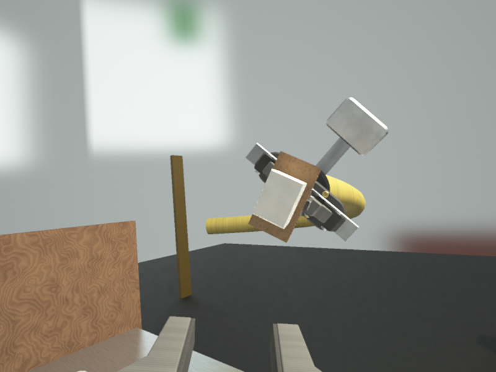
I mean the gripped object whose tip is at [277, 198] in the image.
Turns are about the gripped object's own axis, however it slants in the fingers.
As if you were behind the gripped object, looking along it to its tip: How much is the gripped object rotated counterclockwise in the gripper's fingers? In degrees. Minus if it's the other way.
-16

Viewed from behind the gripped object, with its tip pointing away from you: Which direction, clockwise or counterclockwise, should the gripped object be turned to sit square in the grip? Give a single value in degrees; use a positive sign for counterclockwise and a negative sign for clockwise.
16

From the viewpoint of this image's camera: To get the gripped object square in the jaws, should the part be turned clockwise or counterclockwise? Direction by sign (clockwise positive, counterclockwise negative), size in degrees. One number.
16

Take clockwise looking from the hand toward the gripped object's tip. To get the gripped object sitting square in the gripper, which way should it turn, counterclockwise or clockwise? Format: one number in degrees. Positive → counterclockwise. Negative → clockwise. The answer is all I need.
16
